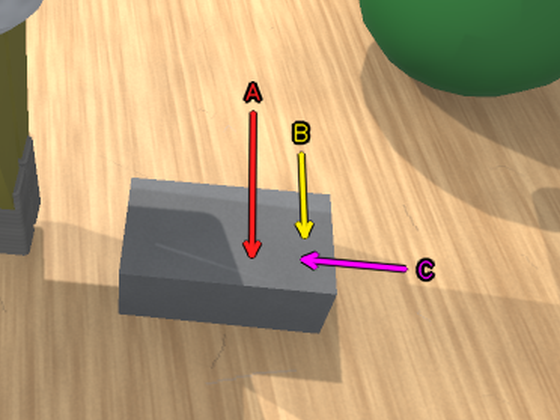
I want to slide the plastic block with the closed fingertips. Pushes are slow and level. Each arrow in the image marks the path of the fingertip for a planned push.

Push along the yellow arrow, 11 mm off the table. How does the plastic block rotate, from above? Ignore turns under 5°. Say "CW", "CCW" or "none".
CW
